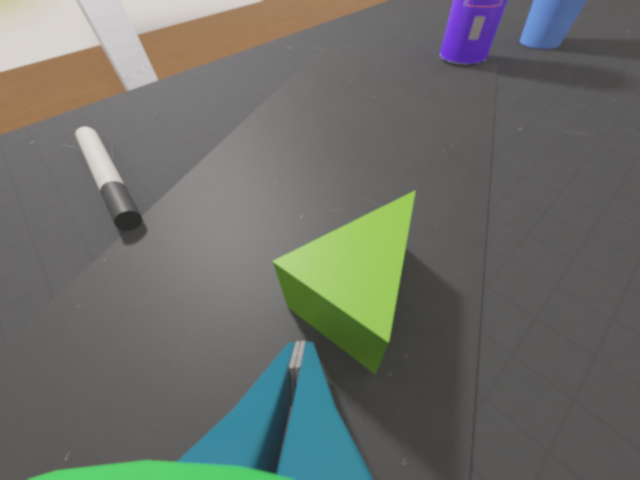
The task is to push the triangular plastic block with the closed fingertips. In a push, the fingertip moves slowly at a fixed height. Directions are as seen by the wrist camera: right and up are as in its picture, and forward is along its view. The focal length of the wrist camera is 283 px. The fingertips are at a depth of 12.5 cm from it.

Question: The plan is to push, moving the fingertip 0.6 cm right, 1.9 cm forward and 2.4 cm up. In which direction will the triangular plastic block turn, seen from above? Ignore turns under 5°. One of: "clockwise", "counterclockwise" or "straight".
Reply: clockwise

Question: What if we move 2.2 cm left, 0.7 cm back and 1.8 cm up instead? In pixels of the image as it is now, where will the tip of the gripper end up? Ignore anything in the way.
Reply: [246, 321]

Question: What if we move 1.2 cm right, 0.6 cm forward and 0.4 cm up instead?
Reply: [327, 344]
